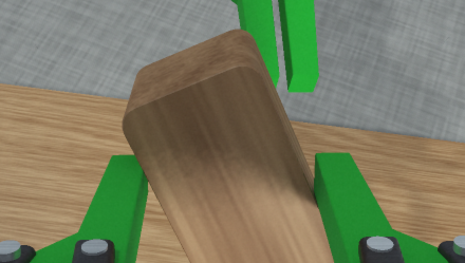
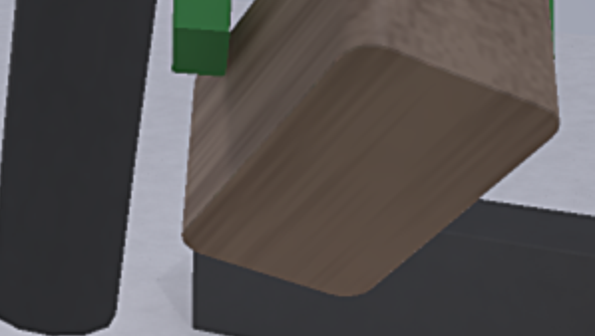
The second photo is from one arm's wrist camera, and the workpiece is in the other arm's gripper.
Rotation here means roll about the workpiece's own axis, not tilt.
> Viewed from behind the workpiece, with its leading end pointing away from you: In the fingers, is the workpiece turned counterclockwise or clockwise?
Counterclockwise
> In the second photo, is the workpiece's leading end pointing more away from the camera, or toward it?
Toward
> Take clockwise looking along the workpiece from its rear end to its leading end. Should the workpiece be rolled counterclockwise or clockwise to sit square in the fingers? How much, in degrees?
23° clockwise
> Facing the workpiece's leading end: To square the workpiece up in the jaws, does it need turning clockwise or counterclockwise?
Counterclockwise
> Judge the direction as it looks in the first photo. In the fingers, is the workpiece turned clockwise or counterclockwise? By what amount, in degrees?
23° counterclockwise
